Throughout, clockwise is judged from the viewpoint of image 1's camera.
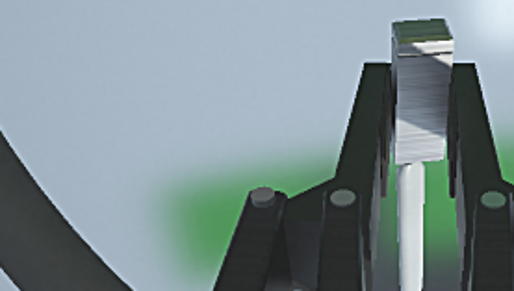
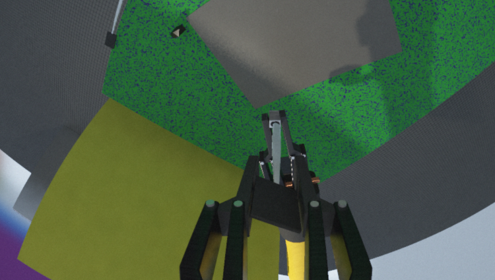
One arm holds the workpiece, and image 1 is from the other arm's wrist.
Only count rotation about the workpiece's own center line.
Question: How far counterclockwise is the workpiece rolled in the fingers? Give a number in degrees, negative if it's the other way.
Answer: 25

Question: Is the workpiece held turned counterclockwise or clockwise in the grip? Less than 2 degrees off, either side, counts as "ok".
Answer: counterclockwise
